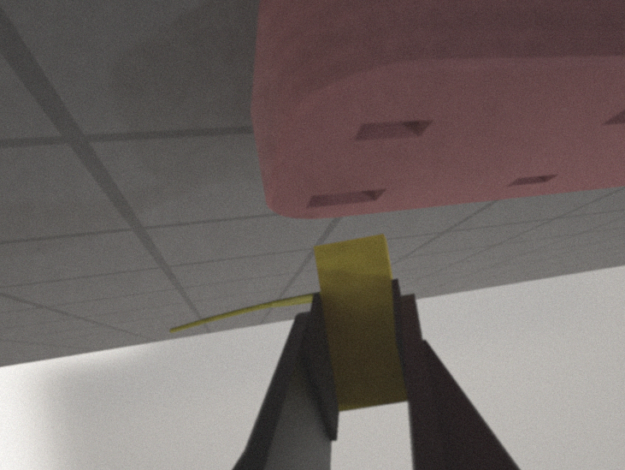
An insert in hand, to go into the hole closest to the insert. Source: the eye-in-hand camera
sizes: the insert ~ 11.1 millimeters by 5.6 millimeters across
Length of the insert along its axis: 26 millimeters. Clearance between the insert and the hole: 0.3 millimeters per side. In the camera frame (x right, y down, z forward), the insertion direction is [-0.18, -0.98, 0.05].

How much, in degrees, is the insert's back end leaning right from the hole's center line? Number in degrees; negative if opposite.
-1

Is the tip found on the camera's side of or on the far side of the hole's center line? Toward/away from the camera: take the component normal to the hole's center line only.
Far side

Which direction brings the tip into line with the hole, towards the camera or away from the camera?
Towards

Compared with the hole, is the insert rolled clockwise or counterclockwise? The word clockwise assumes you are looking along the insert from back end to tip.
Counterclockwise
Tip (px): (350,243)
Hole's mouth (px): (345,198)
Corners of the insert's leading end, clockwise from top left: (313,246), (383,233), (386,239), (320,251)
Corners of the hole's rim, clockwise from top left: (311,195), (386,188), (375,201), (305,208)
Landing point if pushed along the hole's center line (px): (343,201)
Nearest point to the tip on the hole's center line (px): (353,240)
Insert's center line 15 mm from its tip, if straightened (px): (367,335)
